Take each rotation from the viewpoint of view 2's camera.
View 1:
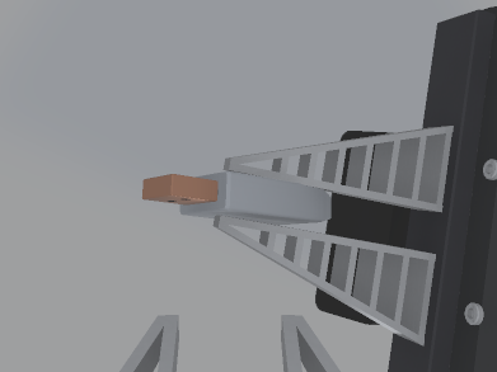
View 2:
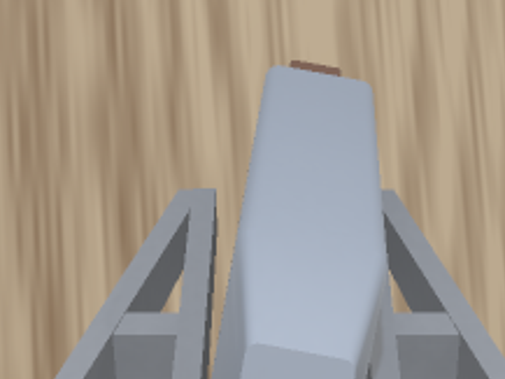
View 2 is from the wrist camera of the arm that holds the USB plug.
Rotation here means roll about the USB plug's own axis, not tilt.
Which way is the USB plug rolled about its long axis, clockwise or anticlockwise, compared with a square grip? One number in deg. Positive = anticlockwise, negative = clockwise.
-10
